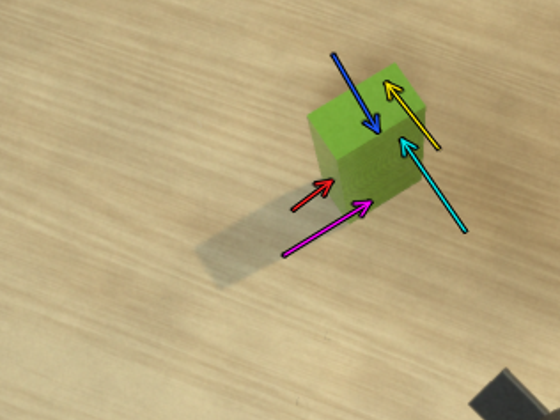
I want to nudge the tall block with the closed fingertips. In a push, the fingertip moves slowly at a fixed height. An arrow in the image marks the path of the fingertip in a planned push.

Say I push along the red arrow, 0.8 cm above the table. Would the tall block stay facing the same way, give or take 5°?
No.
